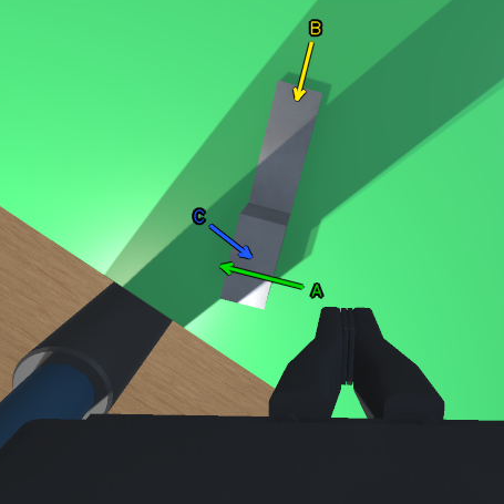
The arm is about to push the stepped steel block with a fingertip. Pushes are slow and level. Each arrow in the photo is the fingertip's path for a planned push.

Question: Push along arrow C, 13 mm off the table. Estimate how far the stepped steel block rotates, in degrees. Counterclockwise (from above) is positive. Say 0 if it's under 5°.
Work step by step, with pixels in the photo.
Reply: The push goes from (211, 226) to (249, 256).
In the photo, it goes mostly right.
The center of mass is at (264, 226).
The push's line passes below the center of mass.
Pushing right, below the center of mass, turns it counterclockwise.
Answer: 21
